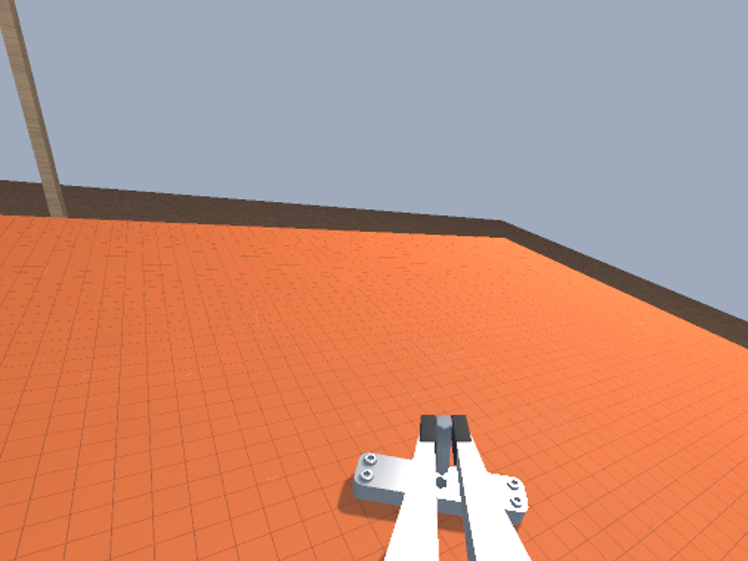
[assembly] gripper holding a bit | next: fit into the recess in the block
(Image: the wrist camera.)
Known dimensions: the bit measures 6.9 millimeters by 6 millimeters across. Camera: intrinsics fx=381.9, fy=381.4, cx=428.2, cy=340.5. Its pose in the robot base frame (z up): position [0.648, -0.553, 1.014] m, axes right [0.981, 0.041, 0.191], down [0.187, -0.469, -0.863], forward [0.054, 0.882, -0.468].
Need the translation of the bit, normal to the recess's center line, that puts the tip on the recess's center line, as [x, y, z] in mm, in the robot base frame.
[2.0, 4.0, 0.0]
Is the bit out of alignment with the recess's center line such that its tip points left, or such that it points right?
right
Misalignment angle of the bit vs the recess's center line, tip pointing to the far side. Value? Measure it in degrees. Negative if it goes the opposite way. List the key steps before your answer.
If it were straight, the bit would be seen about 45° from end-on
It's seen about 28° from end-on
Its back end leans 45 - 28 = 17° to the near side, so its tip points to the far side
So: +17
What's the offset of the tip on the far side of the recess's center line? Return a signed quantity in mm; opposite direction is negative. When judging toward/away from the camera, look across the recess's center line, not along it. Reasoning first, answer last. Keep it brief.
Tip at [441, 468], recess at [440, 482]
Gap along the axis ≈ 13.2 mm
Pushed straight in, it lands at [435, 488]
Its miss has a component of 7.4 px to the near side
Scale that way ≈ 1.68 px/mm
Offset = 7.4 / 1.68 = 4.4 mm
So: -4.4
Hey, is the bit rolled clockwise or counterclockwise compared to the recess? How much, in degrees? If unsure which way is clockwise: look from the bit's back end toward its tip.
Hard to tell from this view: somewhere between 7° clockwise and 24° counterclockwise. A closer look or another angle would help.
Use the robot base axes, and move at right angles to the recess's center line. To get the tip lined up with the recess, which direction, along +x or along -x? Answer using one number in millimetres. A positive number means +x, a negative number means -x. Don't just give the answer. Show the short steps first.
Move right ≈ 1.2 mm, along [0.98, -0.21, 0.00]
Move to the far side ≈ 4.4 mm, along [0.21, 0.98, 0.00]
x: 1.2 × 0.98 + 4.4 × 0.21 = 2.1 mm
So: +2.1
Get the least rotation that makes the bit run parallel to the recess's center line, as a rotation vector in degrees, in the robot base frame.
[-16, 10, 0]
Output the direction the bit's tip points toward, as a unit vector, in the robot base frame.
[0.17, 0.27, -0.95]
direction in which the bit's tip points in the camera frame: [0.00, 0.72, 0.69]
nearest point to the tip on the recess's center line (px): [446, 462]
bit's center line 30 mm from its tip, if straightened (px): [457, 416]
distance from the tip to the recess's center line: 4.5 mm
